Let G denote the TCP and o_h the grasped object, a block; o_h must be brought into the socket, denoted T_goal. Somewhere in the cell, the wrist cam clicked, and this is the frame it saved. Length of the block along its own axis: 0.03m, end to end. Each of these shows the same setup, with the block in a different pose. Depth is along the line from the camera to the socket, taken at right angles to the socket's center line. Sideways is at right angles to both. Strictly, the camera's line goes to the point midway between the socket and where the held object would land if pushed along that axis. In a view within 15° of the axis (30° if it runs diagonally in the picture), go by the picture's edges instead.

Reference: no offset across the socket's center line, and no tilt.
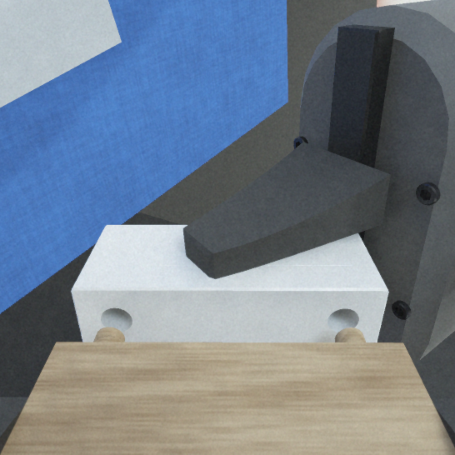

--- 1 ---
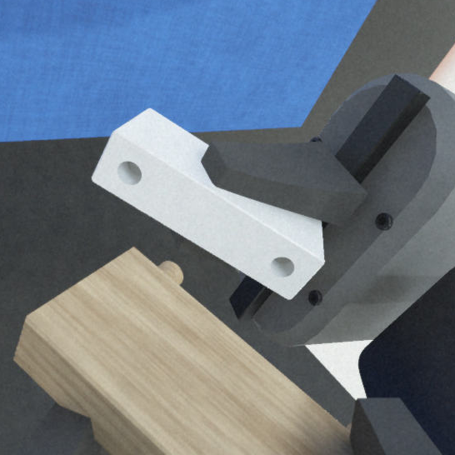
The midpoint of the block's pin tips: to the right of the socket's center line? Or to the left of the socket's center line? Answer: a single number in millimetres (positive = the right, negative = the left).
18.7
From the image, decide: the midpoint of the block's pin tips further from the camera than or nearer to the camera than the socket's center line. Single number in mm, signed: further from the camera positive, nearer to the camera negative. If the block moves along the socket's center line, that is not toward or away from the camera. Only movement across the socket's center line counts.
5.2
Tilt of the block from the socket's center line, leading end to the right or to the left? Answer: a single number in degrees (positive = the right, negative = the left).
18
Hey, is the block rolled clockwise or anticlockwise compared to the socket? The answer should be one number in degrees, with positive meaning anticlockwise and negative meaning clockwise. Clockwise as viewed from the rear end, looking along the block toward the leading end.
2
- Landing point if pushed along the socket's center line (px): (274, 258)
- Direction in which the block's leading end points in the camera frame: [0.45, -0.35, 0.82]
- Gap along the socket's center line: 31.5 mm

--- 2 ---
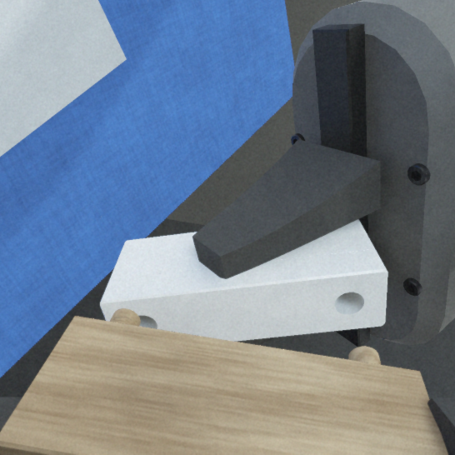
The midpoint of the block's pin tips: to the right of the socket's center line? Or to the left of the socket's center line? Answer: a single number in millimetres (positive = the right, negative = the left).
-0.4
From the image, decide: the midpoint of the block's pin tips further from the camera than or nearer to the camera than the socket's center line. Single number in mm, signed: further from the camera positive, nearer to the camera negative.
-4.5
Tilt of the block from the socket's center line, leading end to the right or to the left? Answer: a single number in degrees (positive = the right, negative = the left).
7
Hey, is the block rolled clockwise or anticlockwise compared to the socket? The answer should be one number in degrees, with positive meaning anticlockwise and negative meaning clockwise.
-13
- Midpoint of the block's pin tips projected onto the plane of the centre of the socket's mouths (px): (242, 299)
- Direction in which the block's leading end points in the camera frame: [0.12, -0.49, 0.87]
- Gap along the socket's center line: 10.4 mm

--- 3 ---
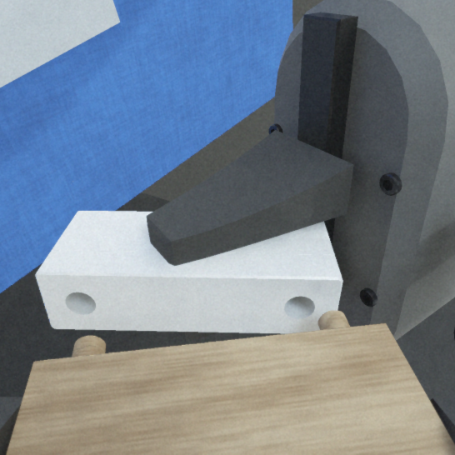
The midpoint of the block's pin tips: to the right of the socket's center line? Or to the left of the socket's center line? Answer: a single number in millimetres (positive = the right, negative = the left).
5.4
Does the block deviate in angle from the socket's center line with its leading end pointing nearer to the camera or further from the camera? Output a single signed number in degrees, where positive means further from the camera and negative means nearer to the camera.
-2
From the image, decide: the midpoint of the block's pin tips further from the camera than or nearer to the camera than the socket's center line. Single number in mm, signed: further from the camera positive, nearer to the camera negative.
-2.0
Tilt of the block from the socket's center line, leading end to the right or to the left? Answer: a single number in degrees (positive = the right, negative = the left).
-10
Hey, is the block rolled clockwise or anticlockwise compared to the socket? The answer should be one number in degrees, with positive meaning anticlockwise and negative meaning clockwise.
0
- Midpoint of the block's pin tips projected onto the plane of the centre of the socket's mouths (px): (216, 301)
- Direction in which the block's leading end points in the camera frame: [-0.14, -0.56, 0.81]
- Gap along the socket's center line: 7.7 mm

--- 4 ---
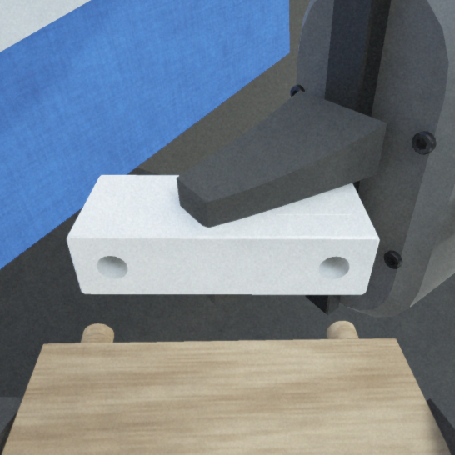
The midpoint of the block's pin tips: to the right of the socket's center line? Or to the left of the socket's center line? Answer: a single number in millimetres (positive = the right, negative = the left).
0.1
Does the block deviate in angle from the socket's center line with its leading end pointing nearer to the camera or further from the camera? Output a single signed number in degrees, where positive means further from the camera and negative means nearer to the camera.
0
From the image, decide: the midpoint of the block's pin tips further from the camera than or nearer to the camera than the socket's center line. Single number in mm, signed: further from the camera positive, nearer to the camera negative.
5.2
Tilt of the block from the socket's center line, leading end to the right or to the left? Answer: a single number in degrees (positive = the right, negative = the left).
-4
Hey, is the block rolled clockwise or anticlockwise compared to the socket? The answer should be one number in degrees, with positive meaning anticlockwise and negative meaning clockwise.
-3
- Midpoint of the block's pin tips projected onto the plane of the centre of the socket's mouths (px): (223, 286)
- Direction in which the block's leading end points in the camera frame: [-0.06, -0.57, 0.82]
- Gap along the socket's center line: 11.4 mm

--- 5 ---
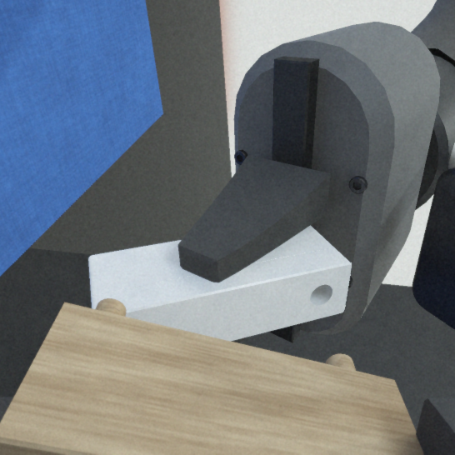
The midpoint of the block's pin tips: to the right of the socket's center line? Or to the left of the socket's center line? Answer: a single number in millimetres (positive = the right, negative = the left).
-2.8
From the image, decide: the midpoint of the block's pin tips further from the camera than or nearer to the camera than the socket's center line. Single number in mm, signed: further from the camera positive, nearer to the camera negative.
-9.4
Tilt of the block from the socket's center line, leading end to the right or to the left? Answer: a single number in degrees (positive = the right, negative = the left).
18
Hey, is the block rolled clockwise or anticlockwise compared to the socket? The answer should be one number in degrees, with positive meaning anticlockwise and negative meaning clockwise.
-18
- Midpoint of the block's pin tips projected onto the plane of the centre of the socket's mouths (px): (210, 293)
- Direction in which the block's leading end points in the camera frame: [0.00, -0.48, 0.88]
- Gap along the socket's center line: 13.4 mm

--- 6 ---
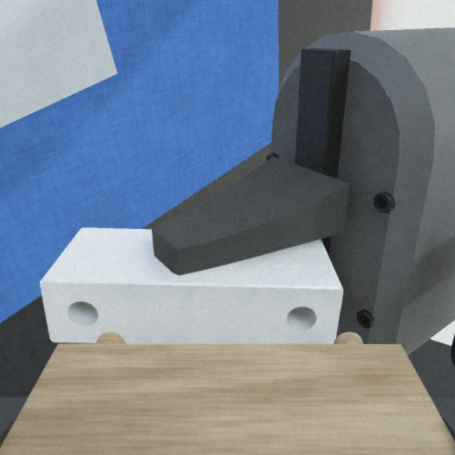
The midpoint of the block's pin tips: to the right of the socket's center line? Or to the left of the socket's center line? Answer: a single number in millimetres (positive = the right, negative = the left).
7.7
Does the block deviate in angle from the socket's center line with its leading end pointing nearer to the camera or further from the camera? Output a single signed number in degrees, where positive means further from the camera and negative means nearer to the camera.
0
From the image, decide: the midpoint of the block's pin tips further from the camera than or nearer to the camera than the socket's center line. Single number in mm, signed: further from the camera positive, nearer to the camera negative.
0.1
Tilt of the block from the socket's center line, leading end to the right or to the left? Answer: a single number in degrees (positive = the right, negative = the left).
0
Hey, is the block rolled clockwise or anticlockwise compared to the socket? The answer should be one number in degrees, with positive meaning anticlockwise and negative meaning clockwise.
2
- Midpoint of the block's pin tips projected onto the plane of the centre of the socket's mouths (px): (229, 318)
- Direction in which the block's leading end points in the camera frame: [0.00, -0.40, 0.92]
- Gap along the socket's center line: 6.8 mm

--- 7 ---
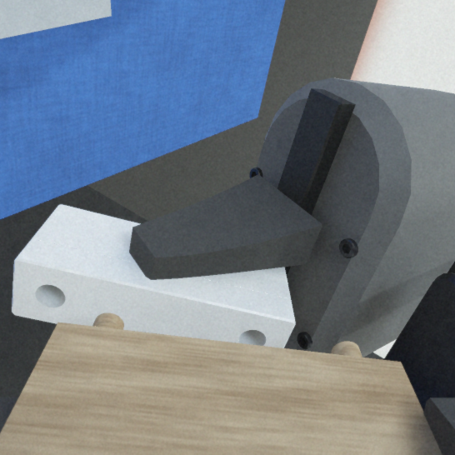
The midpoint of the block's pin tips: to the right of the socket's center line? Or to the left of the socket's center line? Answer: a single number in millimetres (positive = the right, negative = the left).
15.7
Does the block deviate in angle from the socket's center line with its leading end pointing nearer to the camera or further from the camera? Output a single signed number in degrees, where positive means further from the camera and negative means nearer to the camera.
0
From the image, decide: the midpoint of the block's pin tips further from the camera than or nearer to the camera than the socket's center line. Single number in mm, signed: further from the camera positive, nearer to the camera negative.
-8.0
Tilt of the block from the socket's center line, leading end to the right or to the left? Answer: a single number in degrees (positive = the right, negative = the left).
0
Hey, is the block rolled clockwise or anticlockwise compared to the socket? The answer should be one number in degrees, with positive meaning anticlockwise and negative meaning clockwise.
7
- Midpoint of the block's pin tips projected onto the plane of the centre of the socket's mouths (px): (230, 298)
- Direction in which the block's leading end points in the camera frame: [0.00, -0.48, 0.88]
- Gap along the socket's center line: 10.8 mm
